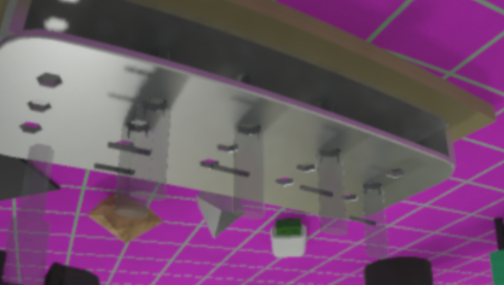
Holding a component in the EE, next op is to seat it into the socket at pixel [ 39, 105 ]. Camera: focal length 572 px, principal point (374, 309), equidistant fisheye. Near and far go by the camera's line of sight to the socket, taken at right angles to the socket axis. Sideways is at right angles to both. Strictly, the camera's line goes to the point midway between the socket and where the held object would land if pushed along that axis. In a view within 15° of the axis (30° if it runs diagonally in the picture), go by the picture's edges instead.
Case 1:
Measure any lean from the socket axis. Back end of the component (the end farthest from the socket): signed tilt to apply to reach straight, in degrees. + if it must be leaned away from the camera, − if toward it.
-4.0°
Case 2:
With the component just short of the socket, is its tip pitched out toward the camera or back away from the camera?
Out toward the camera
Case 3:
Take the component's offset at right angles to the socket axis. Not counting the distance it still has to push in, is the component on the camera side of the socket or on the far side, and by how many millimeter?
On the camera side, 15 mm.
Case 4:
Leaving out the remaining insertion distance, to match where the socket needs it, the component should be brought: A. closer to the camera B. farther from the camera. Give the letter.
B
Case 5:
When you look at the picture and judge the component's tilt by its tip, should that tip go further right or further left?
The tip should go further left.
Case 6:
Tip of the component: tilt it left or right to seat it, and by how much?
Left by 1.8°
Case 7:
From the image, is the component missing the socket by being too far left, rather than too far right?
No
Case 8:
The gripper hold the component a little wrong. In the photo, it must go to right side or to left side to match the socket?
Left side
